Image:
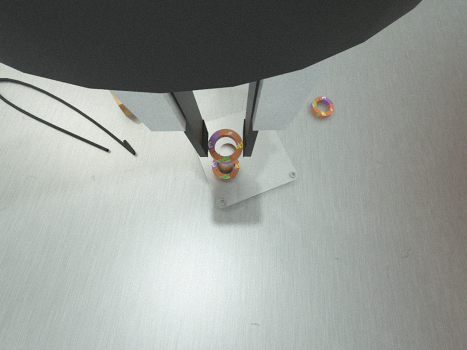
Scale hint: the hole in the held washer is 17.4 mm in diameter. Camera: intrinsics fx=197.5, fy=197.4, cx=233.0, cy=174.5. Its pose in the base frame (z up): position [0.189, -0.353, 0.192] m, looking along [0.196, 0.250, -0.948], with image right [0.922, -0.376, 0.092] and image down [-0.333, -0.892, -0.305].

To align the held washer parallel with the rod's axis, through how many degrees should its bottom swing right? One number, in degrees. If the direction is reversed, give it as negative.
-5
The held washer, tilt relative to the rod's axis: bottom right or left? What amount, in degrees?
5 deg right
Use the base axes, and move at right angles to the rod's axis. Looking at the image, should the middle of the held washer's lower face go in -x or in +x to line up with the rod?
+x
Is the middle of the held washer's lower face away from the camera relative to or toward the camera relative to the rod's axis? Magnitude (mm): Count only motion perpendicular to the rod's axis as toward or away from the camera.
1 mm away
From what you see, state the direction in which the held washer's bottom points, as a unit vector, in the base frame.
[0.14, 0.08, -0.99]
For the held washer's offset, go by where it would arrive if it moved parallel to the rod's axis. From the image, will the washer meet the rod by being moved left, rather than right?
No
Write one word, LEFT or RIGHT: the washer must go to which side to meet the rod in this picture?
RIGHT
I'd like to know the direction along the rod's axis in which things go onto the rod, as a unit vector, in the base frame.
[0.00, 0.00, -1.00]
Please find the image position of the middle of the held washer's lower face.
(225, 147)
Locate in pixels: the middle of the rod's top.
(228, 151)
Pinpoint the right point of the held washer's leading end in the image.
(242, 149)
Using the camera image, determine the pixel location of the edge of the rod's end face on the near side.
(227, 159)
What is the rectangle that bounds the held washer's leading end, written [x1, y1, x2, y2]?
[208, 131, 242, 163]
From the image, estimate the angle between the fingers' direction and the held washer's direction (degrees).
0
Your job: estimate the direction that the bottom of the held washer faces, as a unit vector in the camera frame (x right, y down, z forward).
[0.01, 0.18, 0.98]
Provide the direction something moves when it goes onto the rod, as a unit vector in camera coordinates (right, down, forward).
[-0.09, 0.30, 0.95]
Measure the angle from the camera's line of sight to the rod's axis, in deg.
25
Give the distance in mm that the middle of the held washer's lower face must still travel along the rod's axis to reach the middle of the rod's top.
4 mm
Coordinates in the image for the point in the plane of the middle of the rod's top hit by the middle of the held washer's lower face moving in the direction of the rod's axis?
(225, 149)
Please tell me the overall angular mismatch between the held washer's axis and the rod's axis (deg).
9
